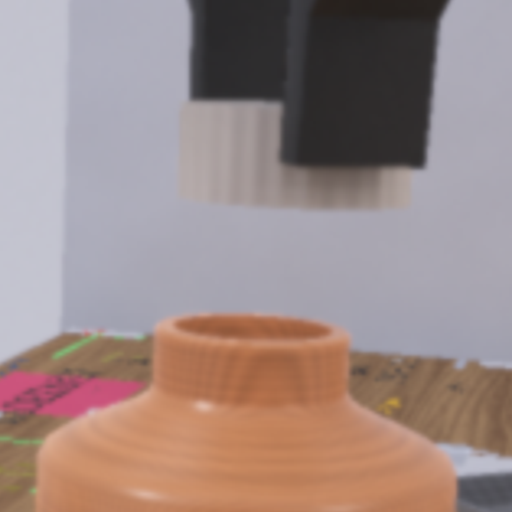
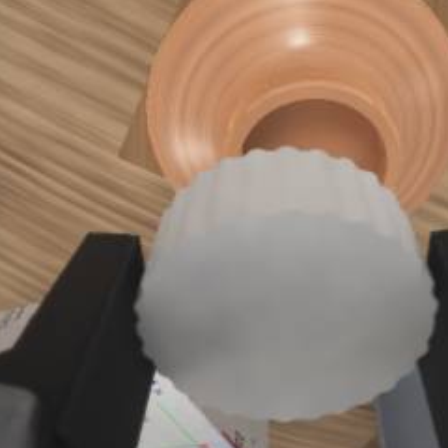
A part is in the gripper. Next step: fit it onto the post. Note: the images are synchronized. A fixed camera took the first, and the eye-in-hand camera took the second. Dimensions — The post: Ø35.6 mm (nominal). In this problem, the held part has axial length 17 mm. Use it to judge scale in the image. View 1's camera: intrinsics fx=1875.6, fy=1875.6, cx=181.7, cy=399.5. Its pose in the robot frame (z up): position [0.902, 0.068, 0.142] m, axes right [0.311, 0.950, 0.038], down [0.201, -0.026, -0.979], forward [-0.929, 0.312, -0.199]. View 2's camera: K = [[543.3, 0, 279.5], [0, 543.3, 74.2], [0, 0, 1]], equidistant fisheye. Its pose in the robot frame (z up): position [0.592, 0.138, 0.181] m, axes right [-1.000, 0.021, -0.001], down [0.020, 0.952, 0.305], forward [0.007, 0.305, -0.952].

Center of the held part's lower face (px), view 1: [293, 200]
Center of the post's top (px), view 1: [252, 327]
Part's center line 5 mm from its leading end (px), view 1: [294, 172]
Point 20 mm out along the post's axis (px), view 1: [257, 217]
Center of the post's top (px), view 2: [313, 169]
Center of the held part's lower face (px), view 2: [284, 262]
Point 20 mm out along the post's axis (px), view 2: [320, 226]
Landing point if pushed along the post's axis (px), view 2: [283, 188]
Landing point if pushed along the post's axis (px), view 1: [286, 332]
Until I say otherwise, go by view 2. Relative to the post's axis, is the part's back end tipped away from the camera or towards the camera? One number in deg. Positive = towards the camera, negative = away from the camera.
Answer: 0
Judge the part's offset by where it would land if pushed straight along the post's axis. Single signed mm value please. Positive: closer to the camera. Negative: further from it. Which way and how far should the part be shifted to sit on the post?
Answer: 4.0
